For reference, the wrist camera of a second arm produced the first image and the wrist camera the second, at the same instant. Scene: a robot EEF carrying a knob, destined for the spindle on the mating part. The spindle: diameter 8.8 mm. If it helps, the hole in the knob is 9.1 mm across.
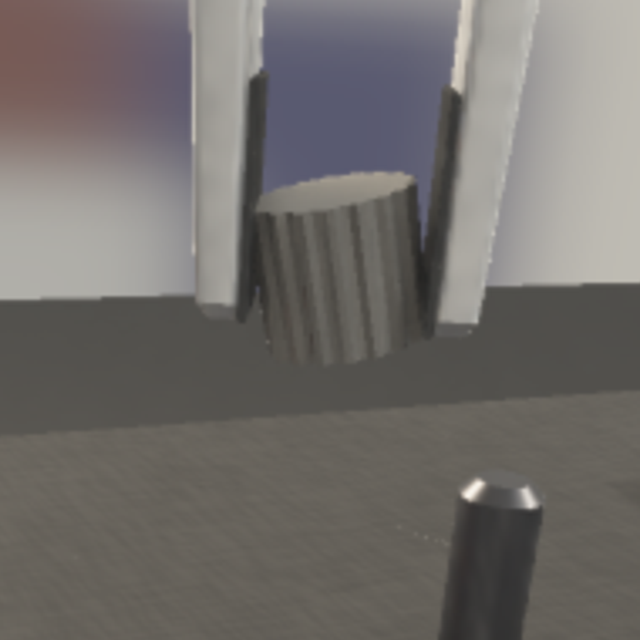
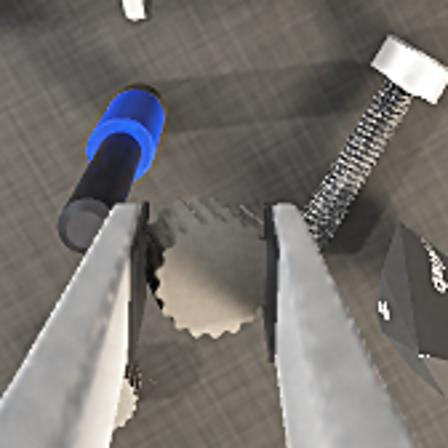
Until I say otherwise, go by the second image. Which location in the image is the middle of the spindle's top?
(85, 229)
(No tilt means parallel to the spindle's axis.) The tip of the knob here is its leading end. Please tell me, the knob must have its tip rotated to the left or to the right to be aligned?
To the right.
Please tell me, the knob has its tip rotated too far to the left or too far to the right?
Too far to the left.
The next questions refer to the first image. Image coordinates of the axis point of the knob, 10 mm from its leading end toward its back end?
(334, 229)
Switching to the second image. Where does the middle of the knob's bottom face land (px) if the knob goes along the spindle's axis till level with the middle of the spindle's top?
(197, 221)
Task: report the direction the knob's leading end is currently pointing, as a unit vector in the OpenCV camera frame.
[-0.35, -0.03, 0.94]
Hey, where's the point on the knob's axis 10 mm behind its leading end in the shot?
(210, 270)
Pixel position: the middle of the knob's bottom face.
(195, 249)
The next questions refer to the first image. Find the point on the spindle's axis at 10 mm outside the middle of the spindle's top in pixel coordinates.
(520, 379)
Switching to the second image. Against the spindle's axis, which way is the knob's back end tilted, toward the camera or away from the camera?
toward
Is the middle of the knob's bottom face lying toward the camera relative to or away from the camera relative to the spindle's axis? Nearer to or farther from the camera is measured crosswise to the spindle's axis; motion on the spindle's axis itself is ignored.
toward
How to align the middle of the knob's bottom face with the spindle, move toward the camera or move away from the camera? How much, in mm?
away, 5 mm
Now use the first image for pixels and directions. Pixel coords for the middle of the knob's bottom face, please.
(349, 339)
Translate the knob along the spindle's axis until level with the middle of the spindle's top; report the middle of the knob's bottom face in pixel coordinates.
(337, 469)
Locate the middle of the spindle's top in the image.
(504, 479)
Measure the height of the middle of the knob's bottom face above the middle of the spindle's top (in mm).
13 mm
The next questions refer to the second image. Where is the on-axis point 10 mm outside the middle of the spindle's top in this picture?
(75, 252)
